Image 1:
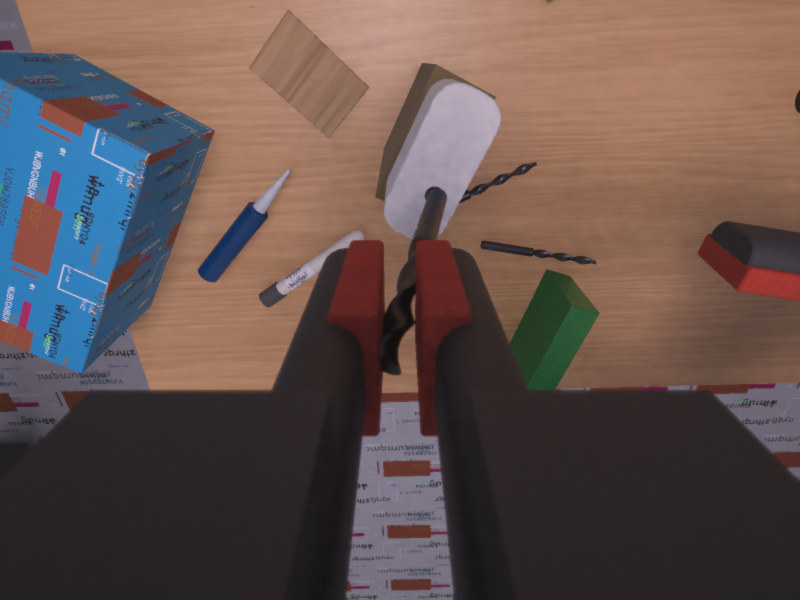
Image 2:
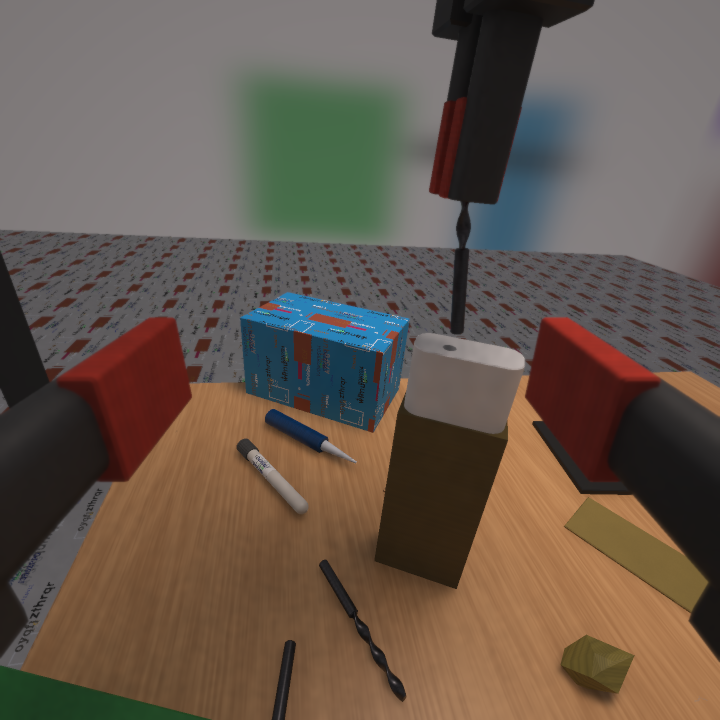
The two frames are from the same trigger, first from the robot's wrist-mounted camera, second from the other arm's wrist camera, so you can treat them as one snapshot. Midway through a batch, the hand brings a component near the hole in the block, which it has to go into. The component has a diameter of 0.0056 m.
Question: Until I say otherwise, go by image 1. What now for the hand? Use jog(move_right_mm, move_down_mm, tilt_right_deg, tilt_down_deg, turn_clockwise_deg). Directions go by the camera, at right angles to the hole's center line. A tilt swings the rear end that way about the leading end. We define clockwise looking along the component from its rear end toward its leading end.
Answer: jog(-0.5, 1.6, 10, -5, 0)
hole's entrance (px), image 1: (434, 196)
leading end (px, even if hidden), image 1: (437, 197)
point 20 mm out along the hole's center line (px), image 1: (439, 215)
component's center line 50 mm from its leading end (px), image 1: (411, 279)
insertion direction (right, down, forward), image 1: [0.00, -0.46, 0.89]
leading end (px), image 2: (456, 333)
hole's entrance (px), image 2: (449, 347)
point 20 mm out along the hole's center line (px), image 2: (458, 304)
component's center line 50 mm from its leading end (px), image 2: (464, 206)
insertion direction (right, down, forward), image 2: [-0.08, 0.87, 0.50]
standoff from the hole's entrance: 7.4 mm
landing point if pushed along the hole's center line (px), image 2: (453, 348)
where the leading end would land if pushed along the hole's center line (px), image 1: (435, 190)
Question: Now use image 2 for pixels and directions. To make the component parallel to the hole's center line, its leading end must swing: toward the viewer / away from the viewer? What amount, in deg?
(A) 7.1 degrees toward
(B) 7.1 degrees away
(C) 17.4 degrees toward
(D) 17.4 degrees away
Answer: B
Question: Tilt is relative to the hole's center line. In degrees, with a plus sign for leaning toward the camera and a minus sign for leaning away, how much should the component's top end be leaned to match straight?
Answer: +7.1°
